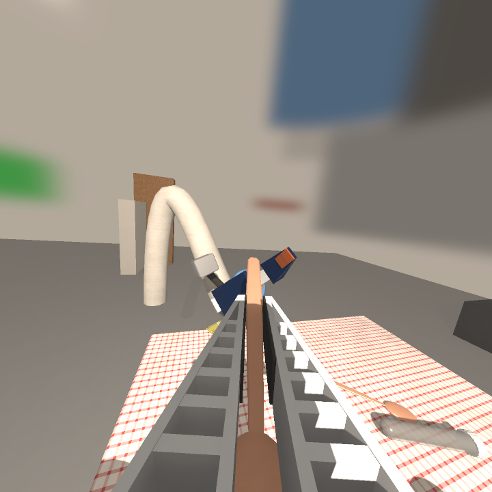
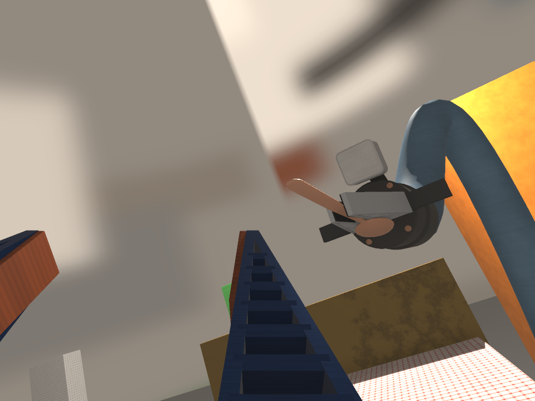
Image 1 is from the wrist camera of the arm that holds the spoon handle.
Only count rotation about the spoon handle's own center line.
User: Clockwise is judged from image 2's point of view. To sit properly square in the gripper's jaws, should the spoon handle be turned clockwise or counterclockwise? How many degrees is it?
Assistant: Clockwise, 4°
